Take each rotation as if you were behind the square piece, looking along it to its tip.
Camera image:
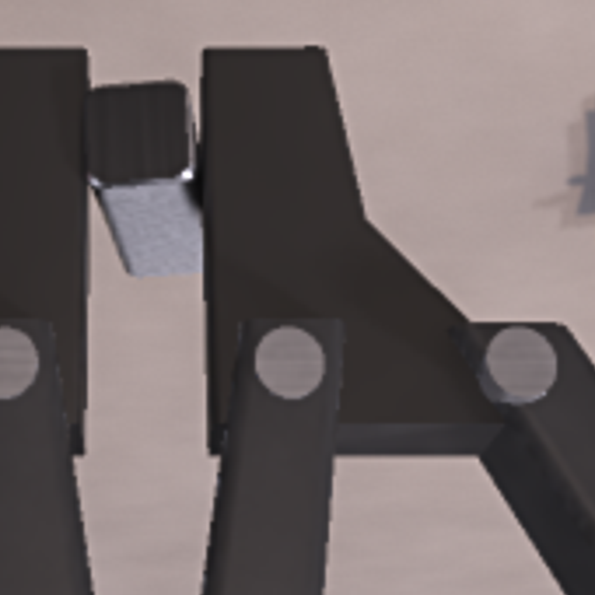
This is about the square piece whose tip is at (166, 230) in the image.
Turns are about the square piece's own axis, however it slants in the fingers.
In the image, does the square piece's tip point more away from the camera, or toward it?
away
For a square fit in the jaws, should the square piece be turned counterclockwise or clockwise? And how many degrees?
clockwise, 3°
